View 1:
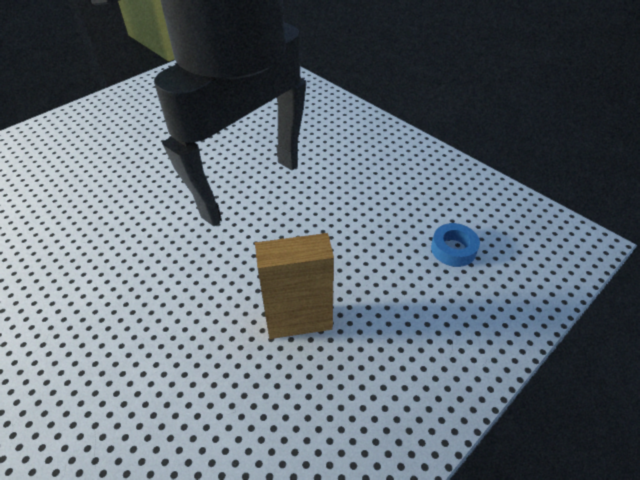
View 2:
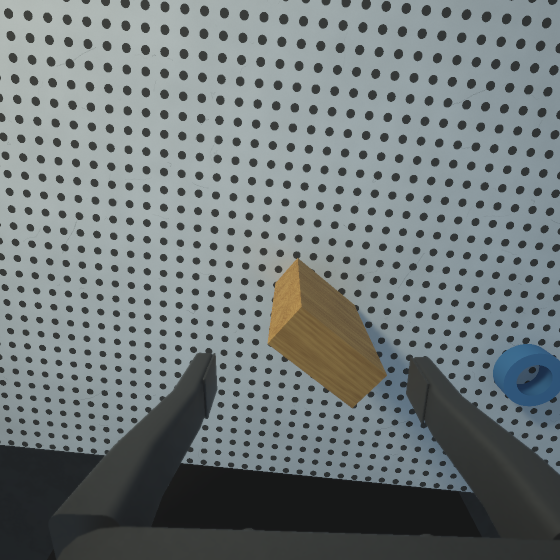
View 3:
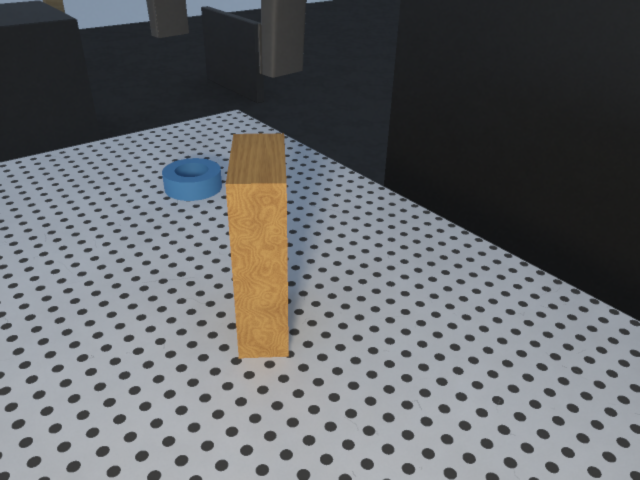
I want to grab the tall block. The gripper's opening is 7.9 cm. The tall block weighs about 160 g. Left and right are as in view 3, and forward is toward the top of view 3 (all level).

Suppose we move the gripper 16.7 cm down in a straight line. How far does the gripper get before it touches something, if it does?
About 14.3 cm
